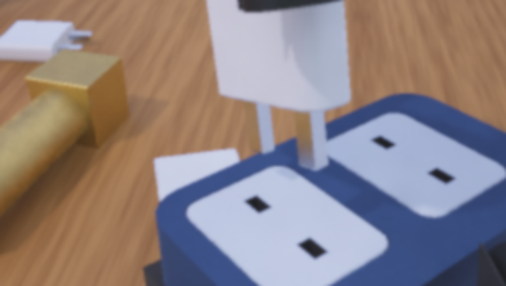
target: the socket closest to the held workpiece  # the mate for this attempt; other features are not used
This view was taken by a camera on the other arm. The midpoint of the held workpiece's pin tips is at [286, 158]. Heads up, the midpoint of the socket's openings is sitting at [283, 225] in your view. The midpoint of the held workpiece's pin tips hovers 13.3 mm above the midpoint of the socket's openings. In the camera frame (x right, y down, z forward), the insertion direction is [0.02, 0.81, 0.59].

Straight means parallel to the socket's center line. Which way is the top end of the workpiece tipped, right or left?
It's tipped left.

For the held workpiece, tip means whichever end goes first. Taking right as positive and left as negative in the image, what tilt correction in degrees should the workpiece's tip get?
-8°

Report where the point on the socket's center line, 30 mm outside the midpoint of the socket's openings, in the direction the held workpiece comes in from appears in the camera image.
[287, 126]

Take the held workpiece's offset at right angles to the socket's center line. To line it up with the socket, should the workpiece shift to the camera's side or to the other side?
the camera's side

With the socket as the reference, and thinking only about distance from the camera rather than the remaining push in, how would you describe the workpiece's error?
Further from the camera than the target

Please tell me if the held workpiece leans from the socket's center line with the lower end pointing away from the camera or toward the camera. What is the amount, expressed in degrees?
toward, 16°

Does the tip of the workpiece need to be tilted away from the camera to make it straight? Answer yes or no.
yes

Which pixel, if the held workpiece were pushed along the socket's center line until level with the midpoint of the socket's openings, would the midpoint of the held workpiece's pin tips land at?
[285, 198]
